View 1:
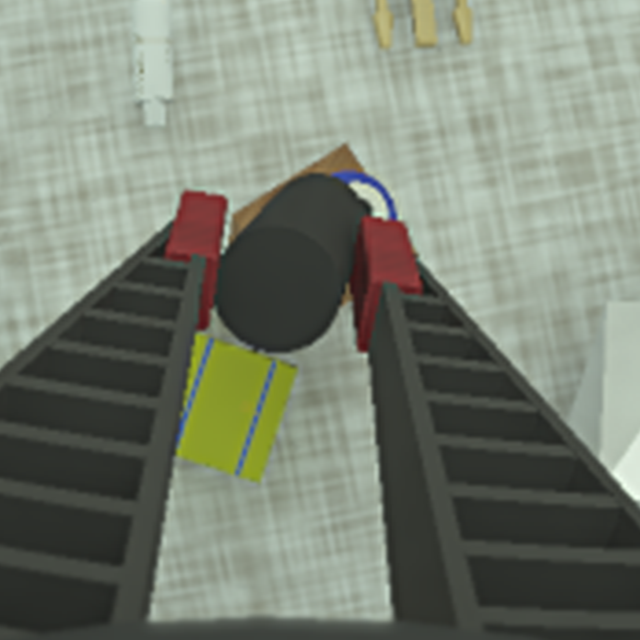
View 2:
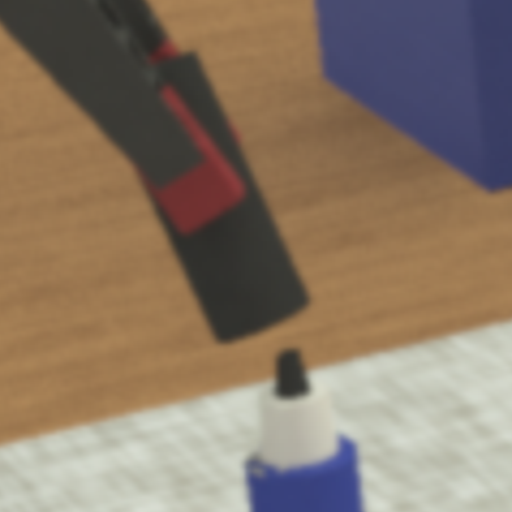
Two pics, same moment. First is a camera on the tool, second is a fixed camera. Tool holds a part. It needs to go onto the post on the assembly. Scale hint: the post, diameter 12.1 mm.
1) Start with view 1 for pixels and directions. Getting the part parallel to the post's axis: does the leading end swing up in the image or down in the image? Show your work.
Leading end at [317, 221]
30 mm back along its center line: [291, 264]
If it were straight, that would be at [338, 202]
The difference has a component of 61.1 px down in the image
At about 7.38 px/mm, that's 61.1 / 7.38 = 8.3 mm
Its rear end leans asin(8.3 / 30) = 16° that way, so its leading end points up in the image
Answer: Down

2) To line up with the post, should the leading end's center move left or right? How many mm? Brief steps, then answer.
Leading end at [317, 221], post at [362, 209]
Gap along the axis ≈ 2.8 mm
Pushed straight on, it lands at [316, 223]
Its miss has a component of 46.2 px left
Scale that way ≈ 5.98 px/mm
Offset = 46.2 / 5.98 = 7.7 mm
Answer: 7.7 mm right

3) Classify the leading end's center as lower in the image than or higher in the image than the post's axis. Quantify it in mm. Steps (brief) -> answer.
Leading end at [317, 221], post at [362, 209]
Gap along the axis ≈ 2.8 mm
Pushed straight on, it lands at [316, 223]
Its miss has a component of 13.4 px down in the image
Scale that way ≈ 5.99 px/mm
Offset = 13.4 / 5.99 = 2.2 mm
Answer: 2.2 mm lower

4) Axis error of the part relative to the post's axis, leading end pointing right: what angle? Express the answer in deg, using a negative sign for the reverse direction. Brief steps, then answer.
Leading end at [317, 221]
30 mm back along its center line: [291, 264]
If it were straight, that would be at [338, 202]
The difference has a component of 45.6 px left
At about 7.38 px/mm, that's 45.6 / 7.38 = 6.2 mm
Its rear end leans asin(6.2 / 30) = 12° that way, so its leading end points right
Answer: 12

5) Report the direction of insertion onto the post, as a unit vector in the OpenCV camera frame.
[-0.09, 0.15, 0.98]

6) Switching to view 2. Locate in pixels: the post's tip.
[288, 352]

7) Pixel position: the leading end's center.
[264, 322]

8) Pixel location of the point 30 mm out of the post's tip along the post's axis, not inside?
[267, 174]

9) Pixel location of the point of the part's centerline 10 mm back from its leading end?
[238, 266]

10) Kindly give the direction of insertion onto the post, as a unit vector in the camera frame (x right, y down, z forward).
[0.04, 0.95, 0.31]

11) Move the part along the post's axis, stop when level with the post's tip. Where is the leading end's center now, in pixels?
[266, 338]
